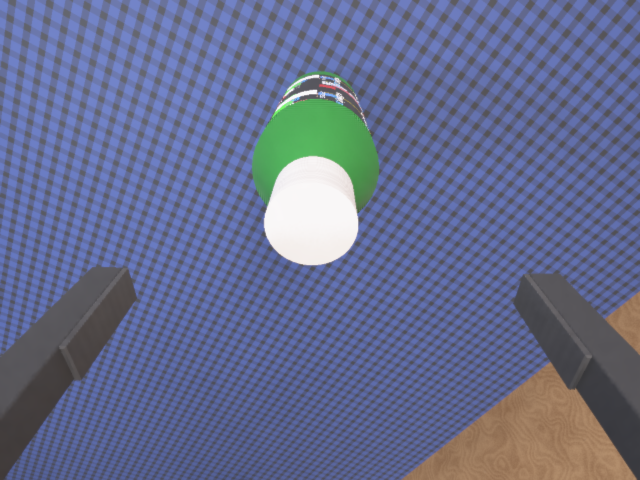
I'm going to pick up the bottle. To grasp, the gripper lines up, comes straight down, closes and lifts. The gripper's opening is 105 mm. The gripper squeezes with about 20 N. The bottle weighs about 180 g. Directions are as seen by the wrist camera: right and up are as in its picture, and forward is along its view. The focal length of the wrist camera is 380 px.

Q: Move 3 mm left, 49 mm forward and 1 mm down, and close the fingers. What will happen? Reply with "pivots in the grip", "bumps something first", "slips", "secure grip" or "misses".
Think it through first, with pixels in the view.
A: Open fingertips: (186, 271) and (446, 274)
Their height above the table: 125 mm
Way in: clear.
Between the pads: nothing. They close 16 mm to the side of it.
Answer: misses
